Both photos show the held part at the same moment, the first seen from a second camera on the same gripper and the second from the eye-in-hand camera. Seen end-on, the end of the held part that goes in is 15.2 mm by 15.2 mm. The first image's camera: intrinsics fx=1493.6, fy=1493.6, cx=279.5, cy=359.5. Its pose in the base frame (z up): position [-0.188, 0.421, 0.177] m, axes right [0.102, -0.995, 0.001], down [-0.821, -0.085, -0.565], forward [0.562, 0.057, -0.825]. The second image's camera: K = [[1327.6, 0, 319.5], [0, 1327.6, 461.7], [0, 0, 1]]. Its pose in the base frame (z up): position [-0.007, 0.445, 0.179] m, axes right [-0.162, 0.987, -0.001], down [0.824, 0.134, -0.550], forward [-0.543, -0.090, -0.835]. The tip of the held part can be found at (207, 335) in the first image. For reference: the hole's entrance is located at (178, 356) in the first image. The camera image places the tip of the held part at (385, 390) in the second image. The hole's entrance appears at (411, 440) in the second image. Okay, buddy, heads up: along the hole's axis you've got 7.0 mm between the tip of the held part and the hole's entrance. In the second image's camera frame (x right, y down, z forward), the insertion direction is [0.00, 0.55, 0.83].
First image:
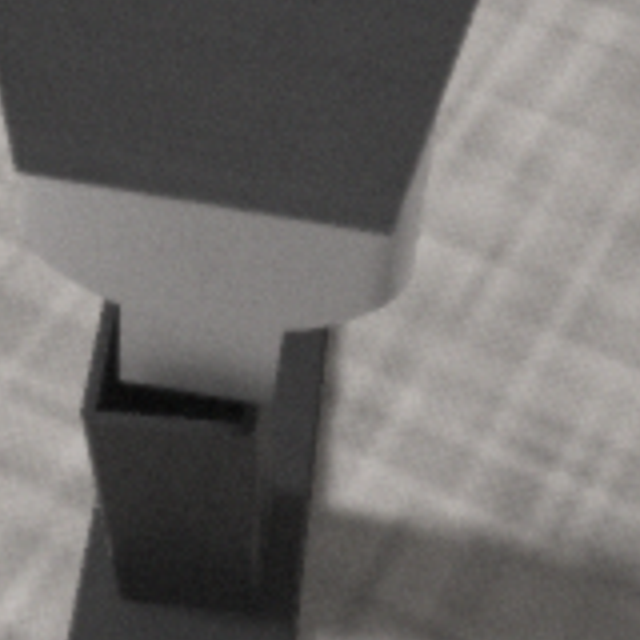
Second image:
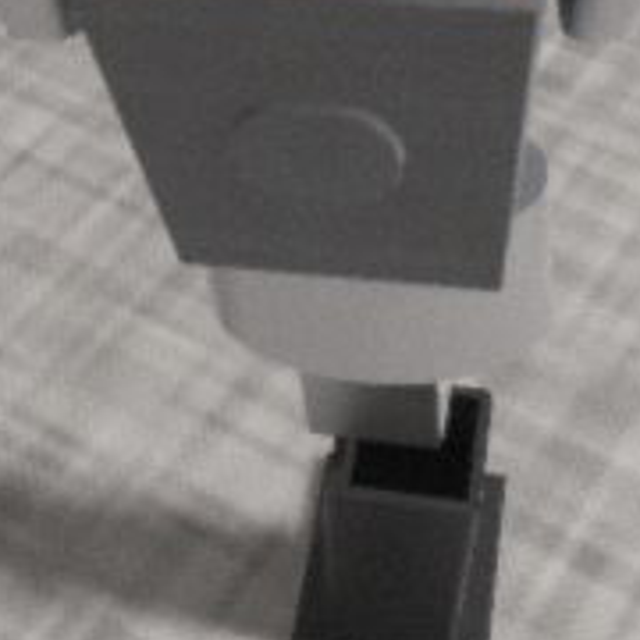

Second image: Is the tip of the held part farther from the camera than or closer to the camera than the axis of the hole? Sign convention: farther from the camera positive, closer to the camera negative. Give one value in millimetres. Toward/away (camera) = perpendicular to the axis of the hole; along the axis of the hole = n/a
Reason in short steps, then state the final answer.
The second image: bottom at (385, 390), hole at (411, 440)
The first image: bottom at (207, 335), hole at (178, 356)
Let g be the gap along the axis, d the offset away from the second image's camera, and s the offset to the right in the second image
s ≈ -3.5 mm
In the second image it looks 5.6 mm out along the axis: 0.57 g + 0.82 d + 0.02 s = 5.6
In the first image it looks 1.9 mm out along the axis: 0.57 g - 0.81 d + 0.13 s = 1.9
Solving: g = 7.0 mm, d = 2.0 mm
Answer: 2.0

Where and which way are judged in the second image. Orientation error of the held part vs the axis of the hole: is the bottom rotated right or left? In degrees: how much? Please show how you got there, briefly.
Bottom at (385, 390)
50 mm back along its center line: (355, 51)
If it were straight, that would be at (409, 47)
The difference has a component of 53.2 px left
At about 11.51 px/mm, that's 53.2 / 11.51 = 4.6 mm
Its rear end leans asin(4.6 / 50) = 5° that way, so its bottom points right
Answer: 5° right

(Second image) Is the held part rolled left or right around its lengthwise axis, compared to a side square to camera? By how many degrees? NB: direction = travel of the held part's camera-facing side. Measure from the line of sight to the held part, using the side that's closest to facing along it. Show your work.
Across its bottom, its midline runs from (326, 384) to (446, 396)
Square to the camera, that would run from (325, 396) to (447, 384)
So it's rolled about 14° left
Answer: 14° left
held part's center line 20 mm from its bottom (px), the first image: (219, 207)
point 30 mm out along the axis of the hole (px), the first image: (160, 168)
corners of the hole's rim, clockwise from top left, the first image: (119, 293), (258, 304), (241, 423), (94, 411)
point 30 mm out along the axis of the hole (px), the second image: (427, 275)
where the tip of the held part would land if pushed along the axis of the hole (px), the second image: (383, 424)
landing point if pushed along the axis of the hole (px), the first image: (210, 373)

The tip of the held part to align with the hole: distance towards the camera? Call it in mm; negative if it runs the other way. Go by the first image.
-2.5

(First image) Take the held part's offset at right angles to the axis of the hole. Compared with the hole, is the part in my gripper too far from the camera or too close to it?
It's too close to the camera.
